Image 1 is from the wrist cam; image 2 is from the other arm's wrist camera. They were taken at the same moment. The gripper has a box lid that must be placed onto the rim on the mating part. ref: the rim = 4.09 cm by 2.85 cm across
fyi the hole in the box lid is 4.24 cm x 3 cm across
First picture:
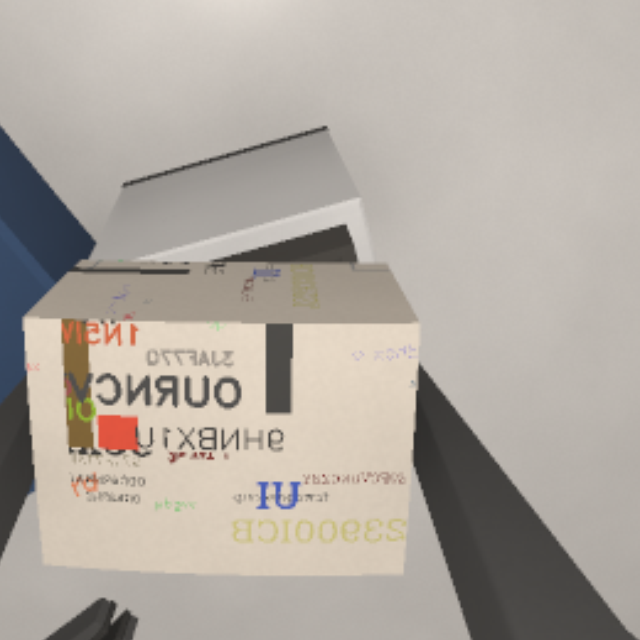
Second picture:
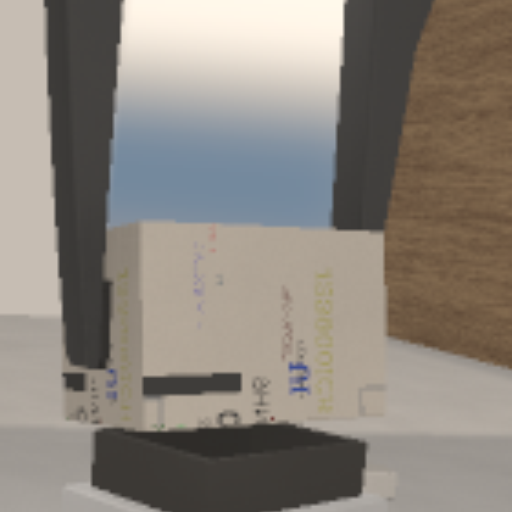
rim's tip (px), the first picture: x=249, y=359
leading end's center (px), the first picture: x=232, y=368
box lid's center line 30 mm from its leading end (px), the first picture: x=221, y=449
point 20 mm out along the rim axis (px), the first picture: x=251, y=423
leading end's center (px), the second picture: x=222, y=417
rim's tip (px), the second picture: x=234, y=436
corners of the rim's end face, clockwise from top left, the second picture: x=94, y=429, x=254, y=415, x=367, y=441, x=208, y=462
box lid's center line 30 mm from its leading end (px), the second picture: x=219, y=247
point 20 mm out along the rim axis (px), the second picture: x=243, y=323
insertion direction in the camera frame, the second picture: [-0.10, 0.99, 0.14]
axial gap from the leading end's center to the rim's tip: 3.3 mm
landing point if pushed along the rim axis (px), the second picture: x=221, y=436
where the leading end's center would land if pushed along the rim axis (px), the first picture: x=232, y=359
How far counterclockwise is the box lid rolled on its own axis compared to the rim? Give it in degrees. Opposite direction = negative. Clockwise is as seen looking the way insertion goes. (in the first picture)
-16
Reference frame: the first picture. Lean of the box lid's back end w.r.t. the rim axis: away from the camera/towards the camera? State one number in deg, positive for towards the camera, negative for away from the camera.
7
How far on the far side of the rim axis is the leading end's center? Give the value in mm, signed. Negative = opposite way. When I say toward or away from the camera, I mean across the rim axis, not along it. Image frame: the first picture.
-0.1
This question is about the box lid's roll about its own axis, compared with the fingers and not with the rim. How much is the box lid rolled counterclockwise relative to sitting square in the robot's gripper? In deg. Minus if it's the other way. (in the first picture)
0
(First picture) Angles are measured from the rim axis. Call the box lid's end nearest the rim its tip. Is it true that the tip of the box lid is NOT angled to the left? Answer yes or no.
yes
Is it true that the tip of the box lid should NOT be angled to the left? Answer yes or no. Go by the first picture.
no
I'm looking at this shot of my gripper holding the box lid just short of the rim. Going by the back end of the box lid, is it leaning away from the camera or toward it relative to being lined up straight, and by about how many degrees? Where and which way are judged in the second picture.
Away from the camera, 5°
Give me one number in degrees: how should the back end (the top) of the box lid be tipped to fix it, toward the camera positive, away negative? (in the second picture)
+5°
